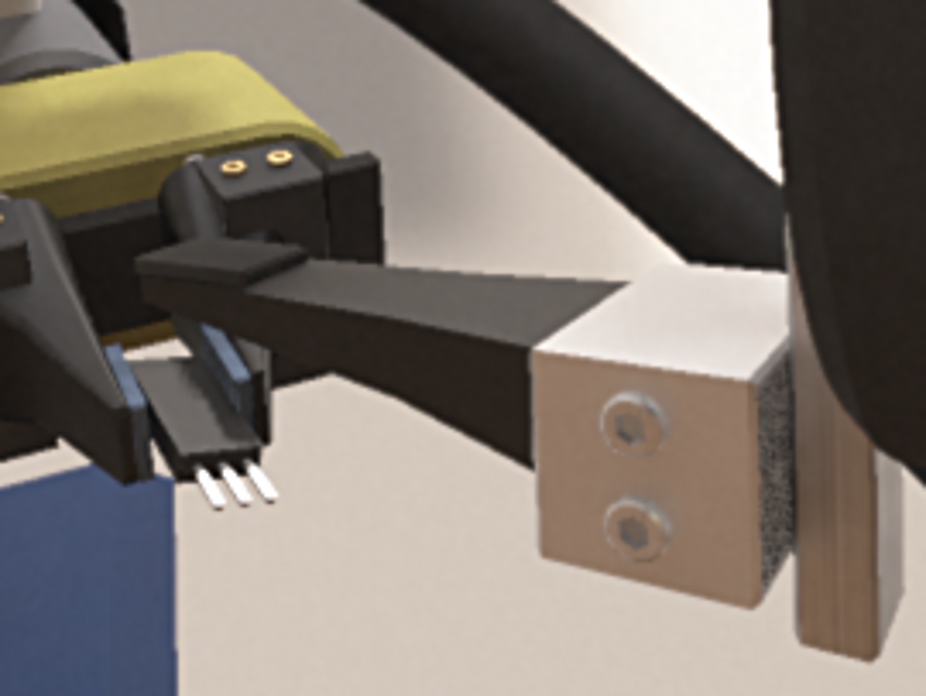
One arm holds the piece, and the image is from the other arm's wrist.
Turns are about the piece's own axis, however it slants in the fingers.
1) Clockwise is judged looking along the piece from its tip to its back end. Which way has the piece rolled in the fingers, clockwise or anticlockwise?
Clockwise

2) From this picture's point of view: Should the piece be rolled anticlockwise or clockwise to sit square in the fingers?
Anticlockwise

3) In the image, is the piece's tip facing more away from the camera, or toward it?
Toward
